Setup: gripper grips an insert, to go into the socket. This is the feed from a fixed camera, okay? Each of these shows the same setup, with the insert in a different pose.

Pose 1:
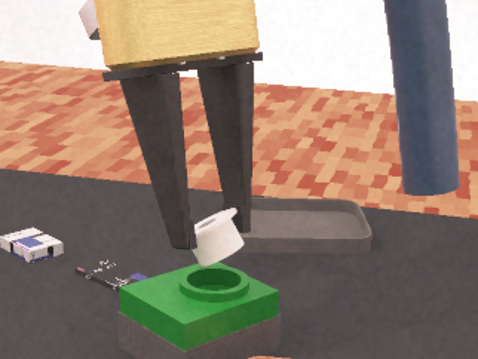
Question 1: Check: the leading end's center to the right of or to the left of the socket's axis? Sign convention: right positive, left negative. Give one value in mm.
+5.7
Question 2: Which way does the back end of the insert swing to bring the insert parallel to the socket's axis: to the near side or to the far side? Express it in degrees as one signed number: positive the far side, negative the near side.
-10
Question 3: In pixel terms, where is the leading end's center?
(222, 254)
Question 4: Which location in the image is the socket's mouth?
(214, 279)

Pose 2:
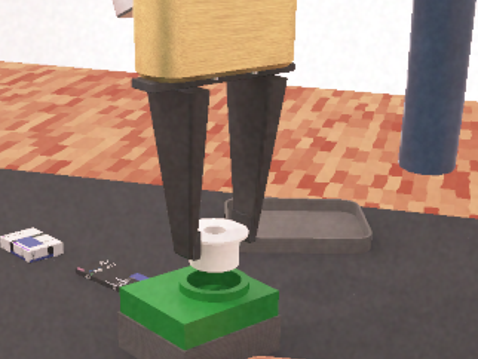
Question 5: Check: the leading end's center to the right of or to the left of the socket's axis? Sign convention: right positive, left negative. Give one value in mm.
0.0
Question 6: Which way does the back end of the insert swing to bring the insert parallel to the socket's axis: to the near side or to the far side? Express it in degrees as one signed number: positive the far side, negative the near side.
0
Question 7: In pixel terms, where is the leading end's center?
(214, 262)
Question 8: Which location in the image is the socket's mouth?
(214, 279)

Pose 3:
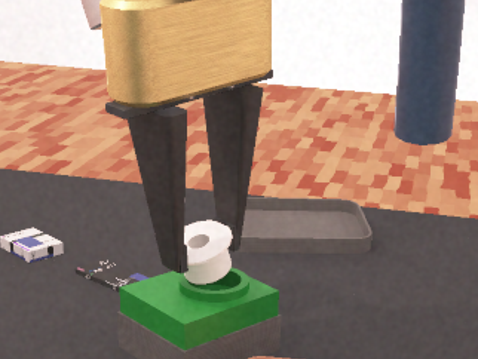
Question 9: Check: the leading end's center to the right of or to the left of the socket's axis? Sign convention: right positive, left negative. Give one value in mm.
-4.5
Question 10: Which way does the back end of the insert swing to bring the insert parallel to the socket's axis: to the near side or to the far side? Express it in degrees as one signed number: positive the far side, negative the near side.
+15
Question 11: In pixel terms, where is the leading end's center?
(207, 268)
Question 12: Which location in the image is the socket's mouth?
(214, 279)

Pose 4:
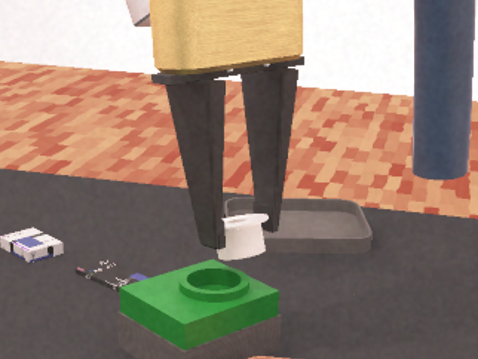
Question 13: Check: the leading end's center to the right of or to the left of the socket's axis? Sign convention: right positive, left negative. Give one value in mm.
+20.0
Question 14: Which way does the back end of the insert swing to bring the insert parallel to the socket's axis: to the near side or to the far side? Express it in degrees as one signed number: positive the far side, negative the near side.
-11
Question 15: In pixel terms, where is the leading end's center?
(242, 253)
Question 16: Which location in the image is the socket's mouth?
(214, 279)
